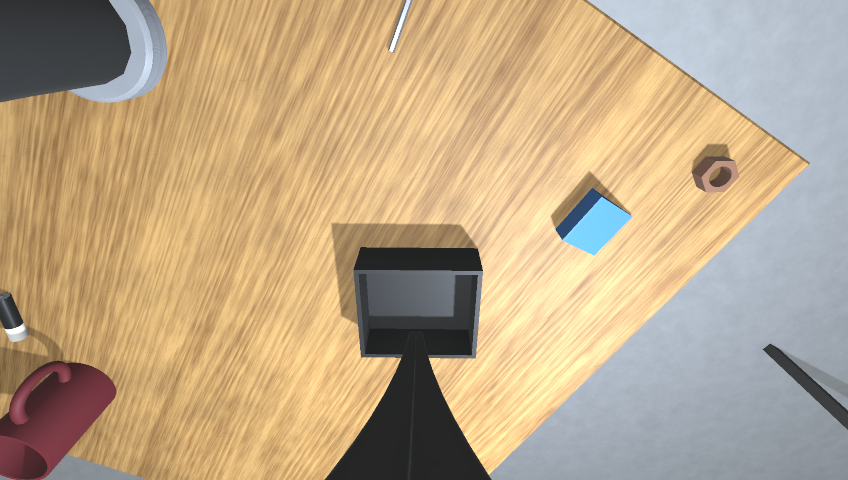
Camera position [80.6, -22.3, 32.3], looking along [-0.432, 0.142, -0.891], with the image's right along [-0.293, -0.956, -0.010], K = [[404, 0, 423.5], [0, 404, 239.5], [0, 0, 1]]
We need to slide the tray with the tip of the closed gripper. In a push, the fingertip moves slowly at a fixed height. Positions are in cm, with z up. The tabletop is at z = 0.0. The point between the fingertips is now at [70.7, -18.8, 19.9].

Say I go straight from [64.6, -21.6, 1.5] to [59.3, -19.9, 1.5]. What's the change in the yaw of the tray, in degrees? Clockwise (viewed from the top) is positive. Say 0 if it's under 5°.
24
